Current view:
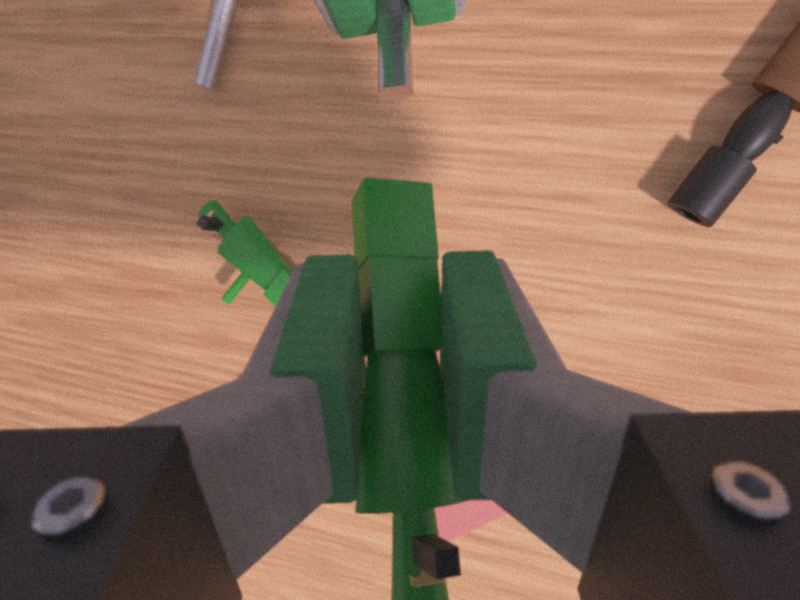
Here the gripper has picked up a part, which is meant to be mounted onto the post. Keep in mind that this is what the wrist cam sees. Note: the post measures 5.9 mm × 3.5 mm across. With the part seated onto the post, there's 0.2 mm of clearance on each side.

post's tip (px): [395, 93]
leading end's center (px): [390, 191]
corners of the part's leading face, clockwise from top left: [363, 175], [433, 181], [414, 205], [350, 200]
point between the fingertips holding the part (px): [401, 316]
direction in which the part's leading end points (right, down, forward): [-0.07, -0.97, 0.23]
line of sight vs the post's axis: 55°
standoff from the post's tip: 1.65 cm
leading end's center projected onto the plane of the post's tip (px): [388, 100]
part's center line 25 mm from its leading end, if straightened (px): [394, 346]
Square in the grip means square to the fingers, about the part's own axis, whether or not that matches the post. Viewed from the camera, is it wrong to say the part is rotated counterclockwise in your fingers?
Yes
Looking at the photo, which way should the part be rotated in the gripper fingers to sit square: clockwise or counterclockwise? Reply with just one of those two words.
counterclockwise
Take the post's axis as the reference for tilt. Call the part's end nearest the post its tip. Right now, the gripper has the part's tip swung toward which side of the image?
Left
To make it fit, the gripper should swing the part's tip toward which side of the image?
Right
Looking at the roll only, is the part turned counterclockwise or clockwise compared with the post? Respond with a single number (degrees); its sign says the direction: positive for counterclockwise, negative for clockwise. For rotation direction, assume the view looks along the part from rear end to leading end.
-29
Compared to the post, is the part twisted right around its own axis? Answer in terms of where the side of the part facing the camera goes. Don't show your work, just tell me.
yes
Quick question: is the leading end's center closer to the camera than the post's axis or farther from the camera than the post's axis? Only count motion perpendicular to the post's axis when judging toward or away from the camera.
farther
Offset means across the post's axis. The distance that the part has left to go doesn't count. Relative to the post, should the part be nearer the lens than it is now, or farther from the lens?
Nearer
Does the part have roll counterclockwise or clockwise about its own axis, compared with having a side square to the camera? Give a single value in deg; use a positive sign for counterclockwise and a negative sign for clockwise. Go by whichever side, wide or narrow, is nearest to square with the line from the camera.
-19
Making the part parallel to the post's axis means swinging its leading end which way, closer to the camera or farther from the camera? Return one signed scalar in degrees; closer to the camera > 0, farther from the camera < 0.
0
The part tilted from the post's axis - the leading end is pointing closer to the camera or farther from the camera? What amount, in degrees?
0°
